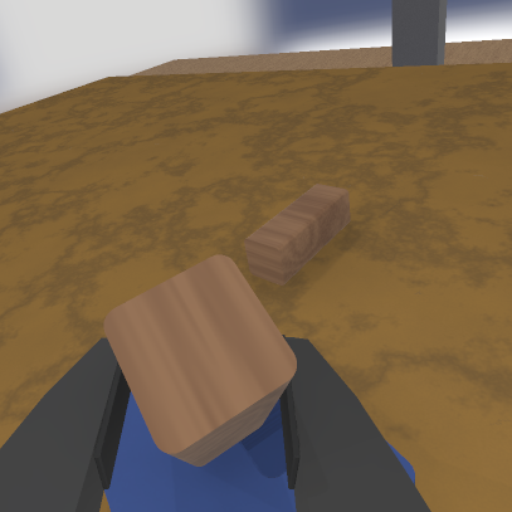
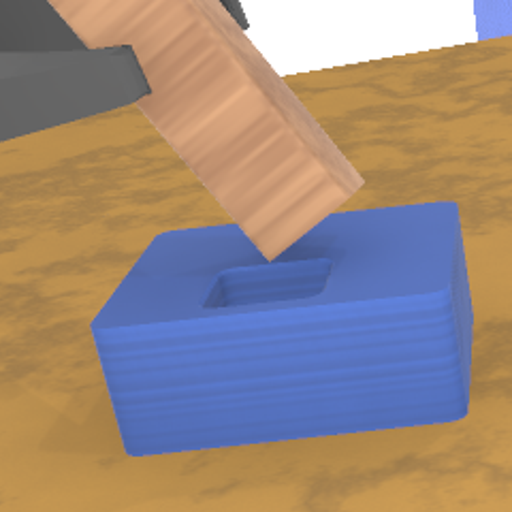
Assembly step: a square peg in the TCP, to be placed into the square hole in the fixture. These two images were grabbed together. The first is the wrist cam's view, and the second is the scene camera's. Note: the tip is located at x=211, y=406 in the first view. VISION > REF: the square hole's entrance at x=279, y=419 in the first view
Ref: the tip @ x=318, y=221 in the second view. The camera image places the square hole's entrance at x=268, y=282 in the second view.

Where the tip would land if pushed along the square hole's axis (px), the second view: x=324, y=254
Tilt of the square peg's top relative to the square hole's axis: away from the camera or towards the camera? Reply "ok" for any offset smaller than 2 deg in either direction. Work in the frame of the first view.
Towards
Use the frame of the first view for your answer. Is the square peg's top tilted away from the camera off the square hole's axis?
No
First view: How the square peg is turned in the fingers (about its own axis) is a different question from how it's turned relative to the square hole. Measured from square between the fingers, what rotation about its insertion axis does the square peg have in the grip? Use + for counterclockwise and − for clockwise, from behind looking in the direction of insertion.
31°
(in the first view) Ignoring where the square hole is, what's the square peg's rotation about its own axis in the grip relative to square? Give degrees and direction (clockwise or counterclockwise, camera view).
31° counterclockwise
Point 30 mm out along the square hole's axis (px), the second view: x=237, y=136
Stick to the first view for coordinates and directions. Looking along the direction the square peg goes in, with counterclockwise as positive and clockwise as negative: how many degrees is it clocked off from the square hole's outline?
-2°
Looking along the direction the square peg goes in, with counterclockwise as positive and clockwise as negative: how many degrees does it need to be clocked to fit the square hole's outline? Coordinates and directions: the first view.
2°
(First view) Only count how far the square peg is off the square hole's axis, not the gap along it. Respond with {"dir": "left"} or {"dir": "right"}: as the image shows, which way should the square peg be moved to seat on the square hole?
{"dir": "right"}
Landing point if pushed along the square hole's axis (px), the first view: x=216, y=424
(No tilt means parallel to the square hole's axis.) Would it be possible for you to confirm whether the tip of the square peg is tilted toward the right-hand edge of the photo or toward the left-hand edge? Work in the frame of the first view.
It is tilted toward the left-hand edge.
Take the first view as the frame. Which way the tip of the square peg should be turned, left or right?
It should be turned to the right.
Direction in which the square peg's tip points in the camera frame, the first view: [-0.02, 0.52, 0.85]
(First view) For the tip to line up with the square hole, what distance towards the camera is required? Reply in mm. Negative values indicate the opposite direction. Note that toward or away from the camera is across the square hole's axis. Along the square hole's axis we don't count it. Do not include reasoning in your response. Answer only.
4.2
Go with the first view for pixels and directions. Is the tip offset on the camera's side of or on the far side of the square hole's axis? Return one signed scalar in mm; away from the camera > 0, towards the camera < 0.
4.2
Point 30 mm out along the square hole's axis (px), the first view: x=264, y=340
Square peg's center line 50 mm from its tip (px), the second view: x=154, y=22
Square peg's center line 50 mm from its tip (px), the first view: x=203, y=366
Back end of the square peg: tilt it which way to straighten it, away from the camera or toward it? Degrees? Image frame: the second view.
Toward the camera, 14°
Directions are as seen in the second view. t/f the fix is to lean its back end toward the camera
true
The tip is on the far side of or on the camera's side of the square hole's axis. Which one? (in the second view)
Far side
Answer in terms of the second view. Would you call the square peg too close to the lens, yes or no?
No
